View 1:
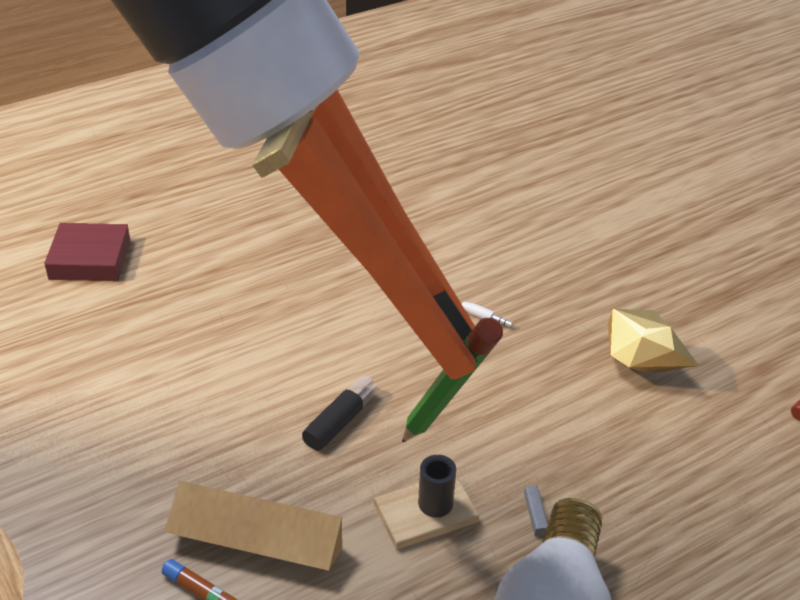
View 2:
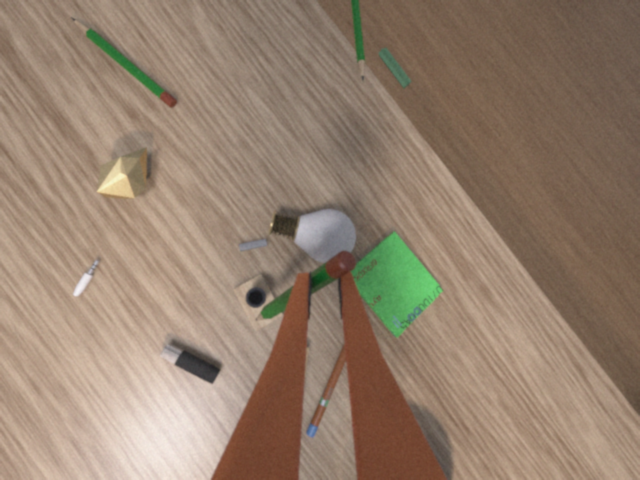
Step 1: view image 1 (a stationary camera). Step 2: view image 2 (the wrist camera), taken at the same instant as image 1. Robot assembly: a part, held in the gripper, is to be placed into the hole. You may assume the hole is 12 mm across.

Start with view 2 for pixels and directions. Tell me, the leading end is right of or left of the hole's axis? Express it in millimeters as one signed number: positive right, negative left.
0.9
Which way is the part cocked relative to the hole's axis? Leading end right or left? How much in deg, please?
left, 19°
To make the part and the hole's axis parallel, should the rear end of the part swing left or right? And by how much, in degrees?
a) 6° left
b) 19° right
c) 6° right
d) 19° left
d
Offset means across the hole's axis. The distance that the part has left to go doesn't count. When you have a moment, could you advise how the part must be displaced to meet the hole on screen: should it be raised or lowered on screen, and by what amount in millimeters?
Raised, 18.3 mm
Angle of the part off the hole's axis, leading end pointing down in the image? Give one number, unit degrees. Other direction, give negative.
16
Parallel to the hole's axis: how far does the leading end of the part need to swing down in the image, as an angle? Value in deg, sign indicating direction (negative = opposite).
-16
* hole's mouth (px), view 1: (438, 468)
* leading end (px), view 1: (403, 441)
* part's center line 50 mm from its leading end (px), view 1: (430, 406)
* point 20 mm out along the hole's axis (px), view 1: (440, 442)
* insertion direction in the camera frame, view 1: [-0.03, 0.74, 0.67]
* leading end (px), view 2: (256, 320)
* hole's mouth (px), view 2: (255, 297)
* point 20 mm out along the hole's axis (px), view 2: (255, 297)
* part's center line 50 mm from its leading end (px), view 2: (279, 304)
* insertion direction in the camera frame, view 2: [-0.20, 0.18, 0.96]
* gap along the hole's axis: 18.9 mm
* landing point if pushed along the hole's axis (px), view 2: (256, 318)
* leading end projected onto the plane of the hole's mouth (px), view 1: (402, 466)
